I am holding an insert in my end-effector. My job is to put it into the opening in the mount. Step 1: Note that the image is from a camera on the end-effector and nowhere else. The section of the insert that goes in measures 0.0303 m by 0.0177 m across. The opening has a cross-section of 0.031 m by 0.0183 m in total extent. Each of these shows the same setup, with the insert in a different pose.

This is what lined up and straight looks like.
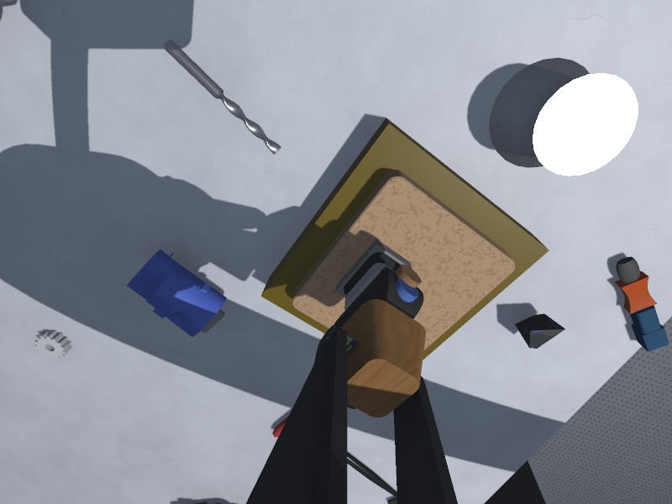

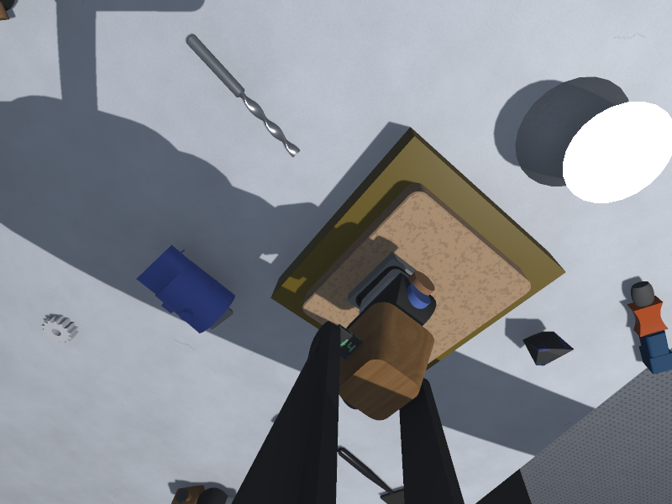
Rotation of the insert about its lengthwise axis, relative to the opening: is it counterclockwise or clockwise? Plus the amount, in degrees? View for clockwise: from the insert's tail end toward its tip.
3.0° counterclockwise
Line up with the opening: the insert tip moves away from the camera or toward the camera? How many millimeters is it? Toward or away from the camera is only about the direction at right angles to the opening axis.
2 mm away
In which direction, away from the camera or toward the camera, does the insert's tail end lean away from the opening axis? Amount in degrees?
4.8° toward
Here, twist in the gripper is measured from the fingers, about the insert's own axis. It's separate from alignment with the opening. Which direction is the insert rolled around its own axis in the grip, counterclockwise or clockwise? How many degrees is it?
0.0°
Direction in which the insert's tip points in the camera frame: [0.19, -0.43, 0.88]
